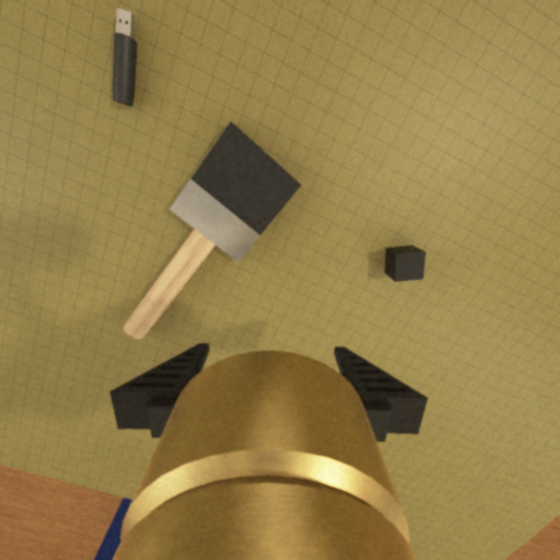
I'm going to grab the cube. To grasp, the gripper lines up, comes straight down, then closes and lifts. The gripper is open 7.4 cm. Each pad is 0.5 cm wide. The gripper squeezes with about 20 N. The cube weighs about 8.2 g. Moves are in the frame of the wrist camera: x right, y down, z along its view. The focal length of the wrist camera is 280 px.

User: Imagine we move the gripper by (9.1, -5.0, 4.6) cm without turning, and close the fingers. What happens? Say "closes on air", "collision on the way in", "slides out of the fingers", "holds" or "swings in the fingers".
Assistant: holds

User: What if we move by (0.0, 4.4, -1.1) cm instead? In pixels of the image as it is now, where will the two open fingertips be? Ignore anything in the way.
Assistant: (204, 430) and (337, 432)

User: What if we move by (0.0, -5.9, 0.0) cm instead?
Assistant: (209, 247) and (333, 251)
